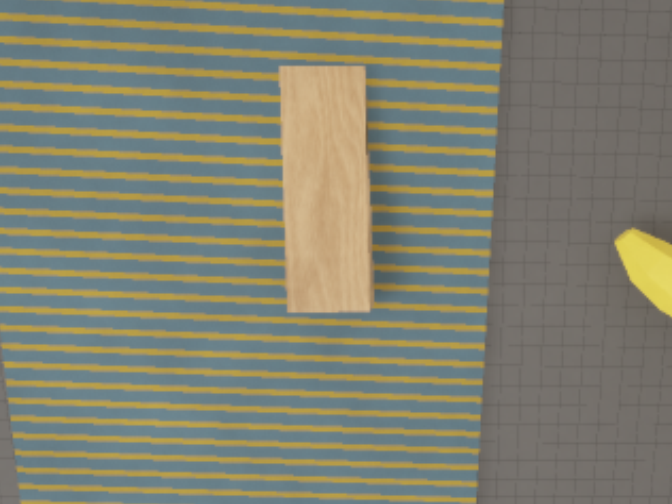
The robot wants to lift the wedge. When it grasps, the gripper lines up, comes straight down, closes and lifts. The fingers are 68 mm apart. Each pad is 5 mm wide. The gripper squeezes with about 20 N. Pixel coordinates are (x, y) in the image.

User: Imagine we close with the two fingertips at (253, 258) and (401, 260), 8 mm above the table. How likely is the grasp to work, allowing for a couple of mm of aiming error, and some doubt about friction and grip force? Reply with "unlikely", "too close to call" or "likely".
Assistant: likely
